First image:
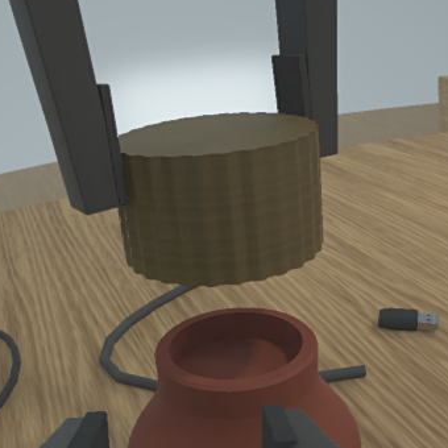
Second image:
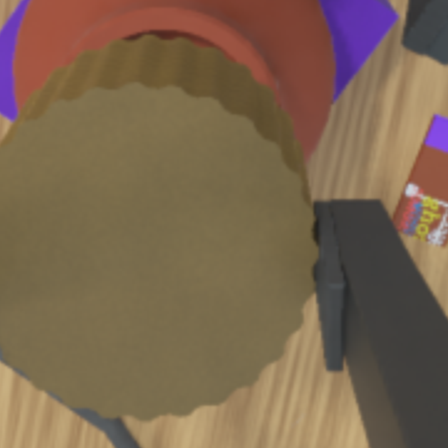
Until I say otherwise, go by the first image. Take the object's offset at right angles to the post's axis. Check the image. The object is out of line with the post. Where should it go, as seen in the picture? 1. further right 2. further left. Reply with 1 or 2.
1
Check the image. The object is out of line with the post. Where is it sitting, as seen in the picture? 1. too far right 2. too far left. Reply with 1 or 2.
2
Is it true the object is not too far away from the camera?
No
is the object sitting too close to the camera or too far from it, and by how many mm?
too far from the camera, 1.7 mm
